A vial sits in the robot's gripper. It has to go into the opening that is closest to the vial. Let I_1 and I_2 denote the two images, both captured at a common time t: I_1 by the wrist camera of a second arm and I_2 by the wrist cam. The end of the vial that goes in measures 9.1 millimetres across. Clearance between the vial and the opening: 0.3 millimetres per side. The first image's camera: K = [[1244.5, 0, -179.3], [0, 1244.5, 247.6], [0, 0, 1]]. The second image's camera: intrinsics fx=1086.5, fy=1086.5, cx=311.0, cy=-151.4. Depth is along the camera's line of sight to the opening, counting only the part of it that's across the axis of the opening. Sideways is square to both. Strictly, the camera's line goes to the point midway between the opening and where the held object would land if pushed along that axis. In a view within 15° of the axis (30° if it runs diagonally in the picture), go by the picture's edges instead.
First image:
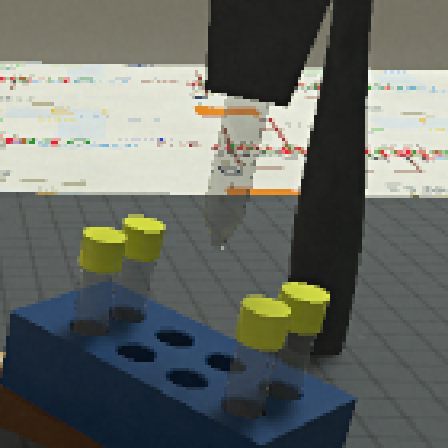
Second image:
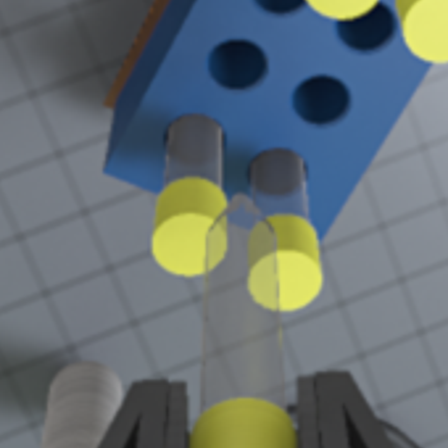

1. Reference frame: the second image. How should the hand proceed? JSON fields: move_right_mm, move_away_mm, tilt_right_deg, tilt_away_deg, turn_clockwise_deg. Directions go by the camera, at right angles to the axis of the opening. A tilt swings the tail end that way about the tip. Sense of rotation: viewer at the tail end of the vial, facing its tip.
{"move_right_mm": -0.2, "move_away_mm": 0.0, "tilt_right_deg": 0, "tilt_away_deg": 0, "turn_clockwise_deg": 0}
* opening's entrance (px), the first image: [187, 378]
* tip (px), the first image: [216, 246]
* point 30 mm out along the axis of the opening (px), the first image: [212, 266]
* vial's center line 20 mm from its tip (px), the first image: [233, 165]
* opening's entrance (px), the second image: [236, 66]
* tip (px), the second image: [240, 200]
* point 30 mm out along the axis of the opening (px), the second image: [238, 177]
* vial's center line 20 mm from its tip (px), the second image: [241, 307]
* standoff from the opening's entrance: 35.2 mm
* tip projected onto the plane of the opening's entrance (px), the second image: [238, 66]
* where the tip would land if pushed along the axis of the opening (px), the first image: [187, 377]
